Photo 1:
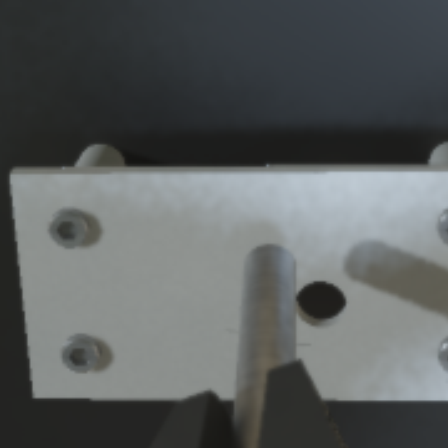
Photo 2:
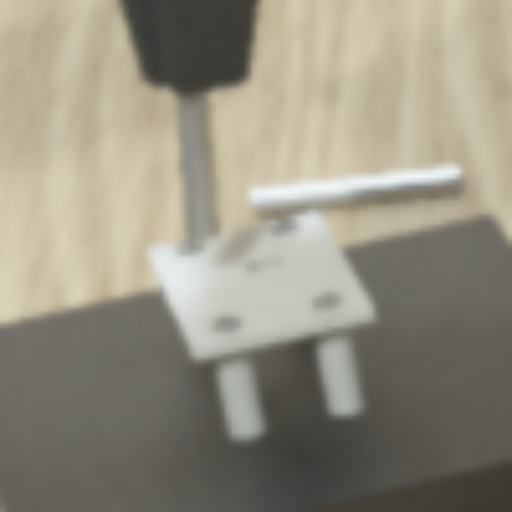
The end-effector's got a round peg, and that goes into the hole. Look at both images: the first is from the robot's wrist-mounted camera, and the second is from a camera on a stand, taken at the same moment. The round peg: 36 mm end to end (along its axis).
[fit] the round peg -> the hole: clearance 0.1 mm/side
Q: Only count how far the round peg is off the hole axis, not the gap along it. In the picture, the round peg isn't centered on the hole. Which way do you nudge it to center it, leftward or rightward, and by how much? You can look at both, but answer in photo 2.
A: Rightward, 7.5 mm
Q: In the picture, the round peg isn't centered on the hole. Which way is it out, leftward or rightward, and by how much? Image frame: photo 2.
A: Leftward, 7.5 mm
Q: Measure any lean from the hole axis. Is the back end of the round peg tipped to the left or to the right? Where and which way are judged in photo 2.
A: right
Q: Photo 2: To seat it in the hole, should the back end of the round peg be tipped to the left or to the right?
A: left
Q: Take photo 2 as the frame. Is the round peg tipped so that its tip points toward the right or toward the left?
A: Its tip points toward the left.
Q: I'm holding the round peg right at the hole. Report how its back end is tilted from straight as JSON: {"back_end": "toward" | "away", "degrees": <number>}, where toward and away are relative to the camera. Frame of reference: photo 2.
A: {"back_end": "away", "degrees": 4.3}
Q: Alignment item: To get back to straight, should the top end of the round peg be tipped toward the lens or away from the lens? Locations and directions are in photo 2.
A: The top end should be tipped 4.3° toward the lens.
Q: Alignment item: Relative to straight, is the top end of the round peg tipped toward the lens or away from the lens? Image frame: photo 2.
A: The top end is tipped 4.3° away from the lens.
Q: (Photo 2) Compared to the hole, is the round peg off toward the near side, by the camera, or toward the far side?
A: Toward the near side, 4.6 mm.
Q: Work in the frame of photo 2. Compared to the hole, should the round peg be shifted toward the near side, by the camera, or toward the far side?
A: Toward the far side, 4.6 mm.
